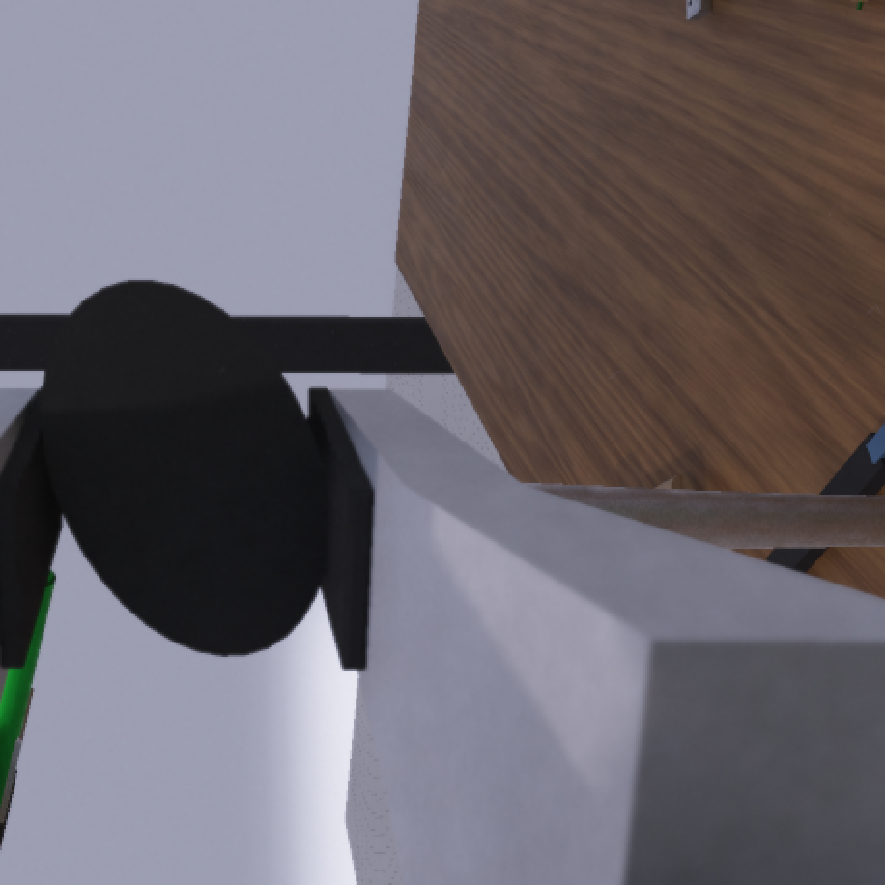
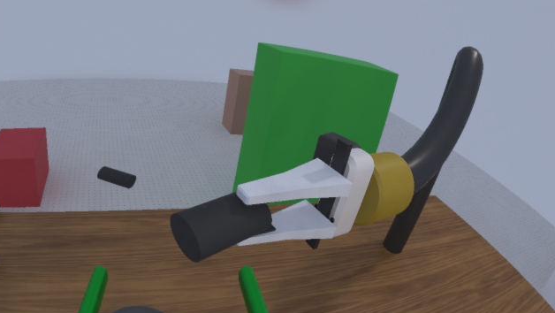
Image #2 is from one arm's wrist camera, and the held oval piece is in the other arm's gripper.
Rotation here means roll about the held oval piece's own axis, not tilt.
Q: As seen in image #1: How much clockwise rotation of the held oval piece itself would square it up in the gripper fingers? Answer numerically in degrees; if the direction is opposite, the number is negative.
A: 24.7
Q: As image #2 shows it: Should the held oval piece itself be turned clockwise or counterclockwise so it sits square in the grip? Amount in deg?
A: Counterclockwise, 24.7°
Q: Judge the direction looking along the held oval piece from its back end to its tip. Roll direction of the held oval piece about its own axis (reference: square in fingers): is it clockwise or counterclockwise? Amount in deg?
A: Counterclockwise, 24.7°
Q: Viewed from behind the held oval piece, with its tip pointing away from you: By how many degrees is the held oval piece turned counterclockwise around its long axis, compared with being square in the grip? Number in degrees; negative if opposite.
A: 24.7
